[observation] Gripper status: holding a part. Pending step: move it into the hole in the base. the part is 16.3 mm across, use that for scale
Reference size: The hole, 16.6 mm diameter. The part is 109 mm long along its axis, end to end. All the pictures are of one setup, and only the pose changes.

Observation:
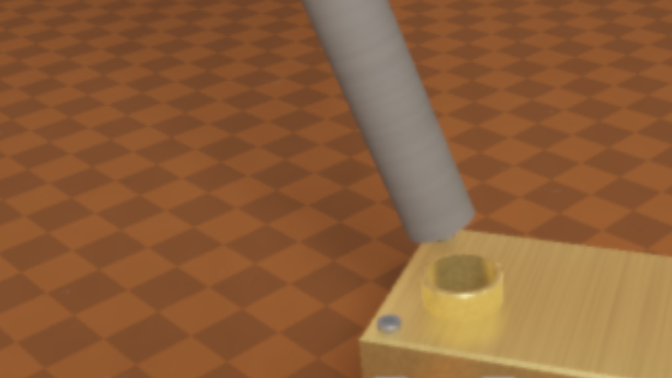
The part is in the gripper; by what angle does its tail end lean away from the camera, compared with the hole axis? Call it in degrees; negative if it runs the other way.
4
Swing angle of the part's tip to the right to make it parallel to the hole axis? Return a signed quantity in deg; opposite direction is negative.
-19
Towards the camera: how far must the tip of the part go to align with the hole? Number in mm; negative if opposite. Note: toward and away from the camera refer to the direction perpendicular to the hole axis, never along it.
-2.3

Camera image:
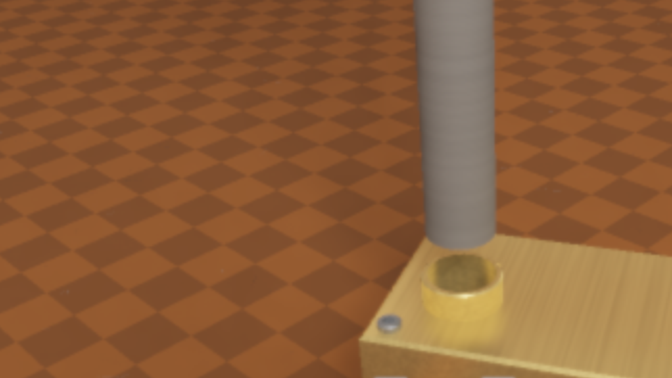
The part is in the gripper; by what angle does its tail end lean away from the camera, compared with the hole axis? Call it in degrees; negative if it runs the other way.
0
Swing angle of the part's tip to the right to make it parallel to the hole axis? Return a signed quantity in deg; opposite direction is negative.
0
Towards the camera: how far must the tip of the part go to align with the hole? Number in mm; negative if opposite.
0.0

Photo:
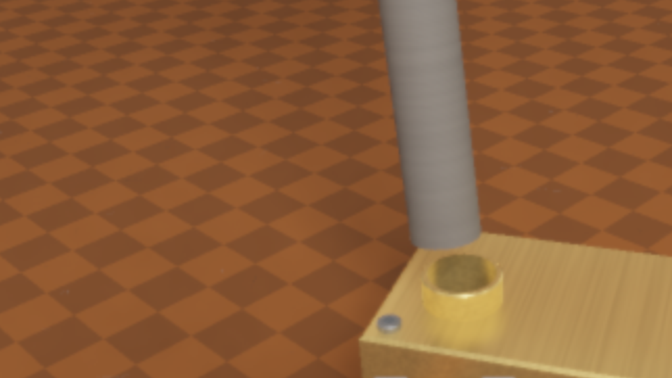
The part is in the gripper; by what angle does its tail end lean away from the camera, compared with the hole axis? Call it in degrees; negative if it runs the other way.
9
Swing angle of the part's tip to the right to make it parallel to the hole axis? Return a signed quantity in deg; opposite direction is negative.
-4
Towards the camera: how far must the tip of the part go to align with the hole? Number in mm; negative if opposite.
-1.2

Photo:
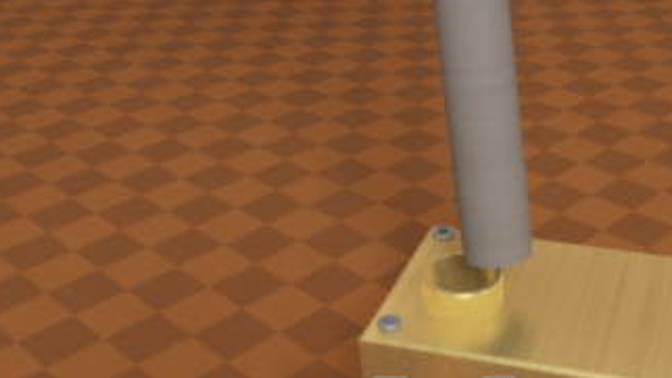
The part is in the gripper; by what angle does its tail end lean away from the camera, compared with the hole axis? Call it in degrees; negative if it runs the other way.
10
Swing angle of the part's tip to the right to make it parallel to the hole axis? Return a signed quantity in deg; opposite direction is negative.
-5
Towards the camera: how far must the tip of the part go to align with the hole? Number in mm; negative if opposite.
0.5

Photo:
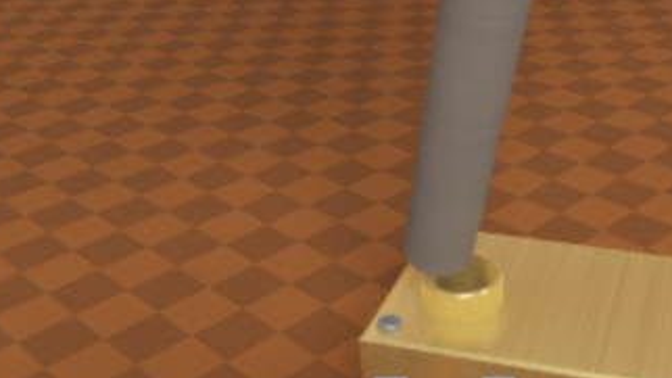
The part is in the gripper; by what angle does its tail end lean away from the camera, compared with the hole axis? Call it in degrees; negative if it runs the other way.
-18
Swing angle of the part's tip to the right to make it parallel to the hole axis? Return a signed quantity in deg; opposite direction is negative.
9
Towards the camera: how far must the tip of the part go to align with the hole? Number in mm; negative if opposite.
-1.8

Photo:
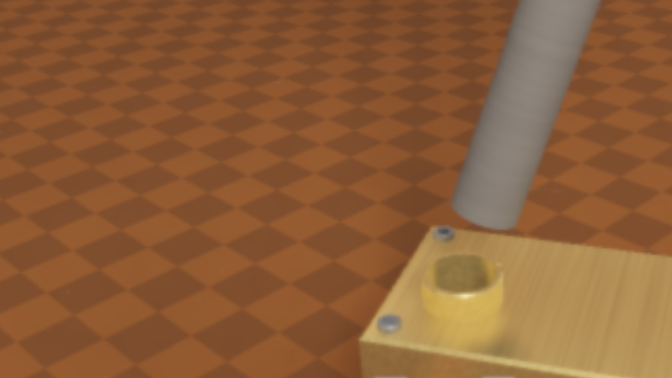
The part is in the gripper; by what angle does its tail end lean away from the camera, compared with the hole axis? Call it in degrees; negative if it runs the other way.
5
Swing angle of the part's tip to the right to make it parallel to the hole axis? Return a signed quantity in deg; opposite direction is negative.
19
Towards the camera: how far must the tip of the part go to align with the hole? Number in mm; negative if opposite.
4.5

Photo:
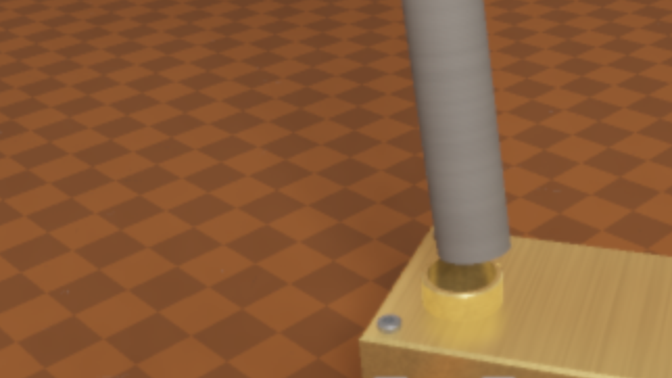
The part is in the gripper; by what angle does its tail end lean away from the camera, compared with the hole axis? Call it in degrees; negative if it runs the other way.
9
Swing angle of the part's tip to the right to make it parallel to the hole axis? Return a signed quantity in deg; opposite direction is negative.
-5
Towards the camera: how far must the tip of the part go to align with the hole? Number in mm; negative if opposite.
-10.8

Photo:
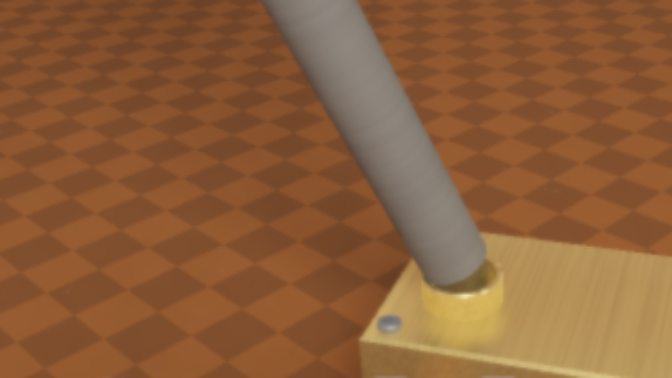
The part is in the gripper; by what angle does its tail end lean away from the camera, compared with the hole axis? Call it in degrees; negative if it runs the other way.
-7
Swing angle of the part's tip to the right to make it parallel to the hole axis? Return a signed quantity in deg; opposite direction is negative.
-22
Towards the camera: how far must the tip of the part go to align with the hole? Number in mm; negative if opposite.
-0.7
